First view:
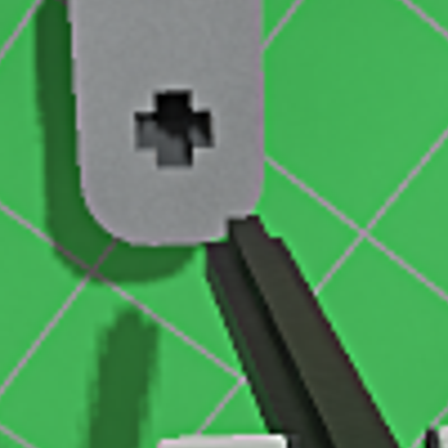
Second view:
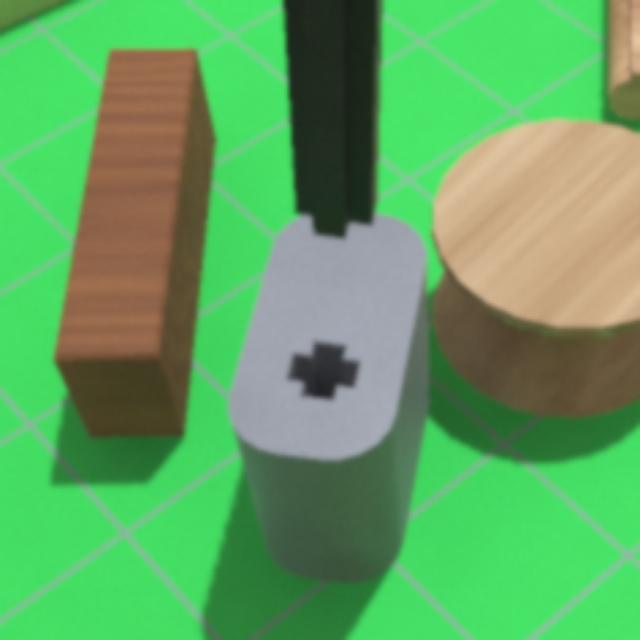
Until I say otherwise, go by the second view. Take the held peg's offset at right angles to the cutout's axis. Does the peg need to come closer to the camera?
No.
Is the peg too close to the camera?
Yes.
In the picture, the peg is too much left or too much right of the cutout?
Too much right
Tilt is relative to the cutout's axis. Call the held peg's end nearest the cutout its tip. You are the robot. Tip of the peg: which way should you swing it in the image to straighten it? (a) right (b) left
a
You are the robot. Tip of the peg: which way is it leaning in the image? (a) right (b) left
b
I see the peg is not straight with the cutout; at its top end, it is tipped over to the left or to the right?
It is tipped to the right.
